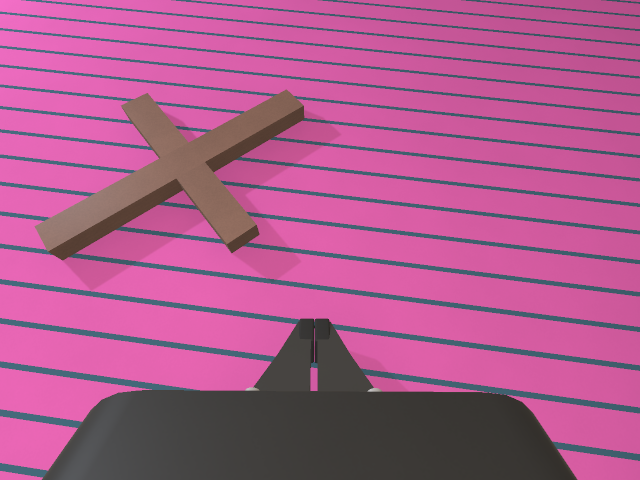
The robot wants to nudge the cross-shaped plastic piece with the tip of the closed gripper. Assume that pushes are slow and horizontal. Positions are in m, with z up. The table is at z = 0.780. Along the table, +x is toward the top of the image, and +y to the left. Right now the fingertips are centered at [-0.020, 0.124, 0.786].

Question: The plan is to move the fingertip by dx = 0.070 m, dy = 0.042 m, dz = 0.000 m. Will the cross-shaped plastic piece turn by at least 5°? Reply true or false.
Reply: true
